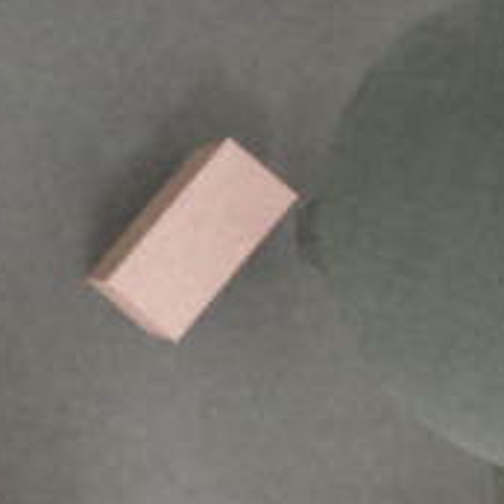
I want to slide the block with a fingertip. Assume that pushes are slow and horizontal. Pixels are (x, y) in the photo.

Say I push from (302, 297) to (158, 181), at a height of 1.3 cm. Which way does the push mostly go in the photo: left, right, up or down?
left

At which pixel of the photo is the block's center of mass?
(186, 239)

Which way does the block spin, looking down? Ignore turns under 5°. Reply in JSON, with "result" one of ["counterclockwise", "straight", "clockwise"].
{"result": "counterclockwise"}
